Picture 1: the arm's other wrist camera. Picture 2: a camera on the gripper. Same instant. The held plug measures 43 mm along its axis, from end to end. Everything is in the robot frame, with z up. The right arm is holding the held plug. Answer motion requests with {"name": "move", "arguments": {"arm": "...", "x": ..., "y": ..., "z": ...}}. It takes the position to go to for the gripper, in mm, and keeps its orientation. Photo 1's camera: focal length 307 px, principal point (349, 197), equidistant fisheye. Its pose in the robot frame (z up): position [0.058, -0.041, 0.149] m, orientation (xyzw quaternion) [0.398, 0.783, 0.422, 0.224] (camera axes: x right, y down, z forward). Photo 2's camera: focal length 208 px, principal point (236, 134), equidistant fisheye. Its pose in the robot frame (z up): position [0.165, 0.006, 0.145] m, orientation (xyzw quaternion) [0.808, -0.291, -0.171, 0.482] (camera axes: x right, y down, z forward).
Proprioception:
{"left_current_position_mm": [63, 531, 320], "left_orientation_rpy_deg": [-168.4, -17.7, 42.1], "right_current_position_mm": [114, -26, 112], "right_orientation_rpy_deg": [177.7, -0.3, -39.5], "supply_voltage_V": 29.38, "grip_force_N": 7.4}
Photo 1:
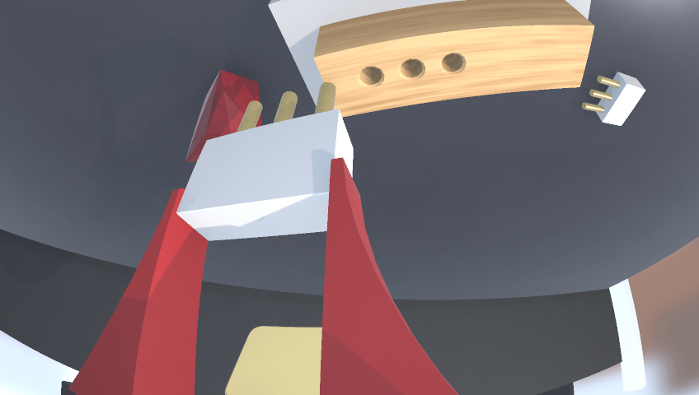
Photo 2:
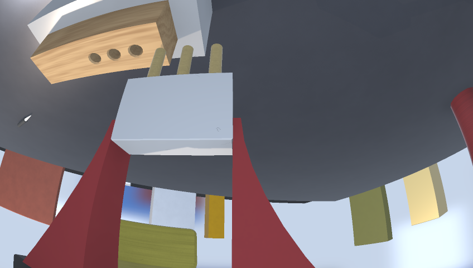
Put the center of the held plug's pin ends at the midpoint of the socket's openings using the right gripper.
{"name": "move", "arguments": {"arm": "right", "x": 86, "y": -2, "z": 110}}
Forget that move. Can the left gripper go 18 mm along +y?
{"name": "move", "arguments": {"arm": "left", "x": 63, "y": 549, "z": 320}}
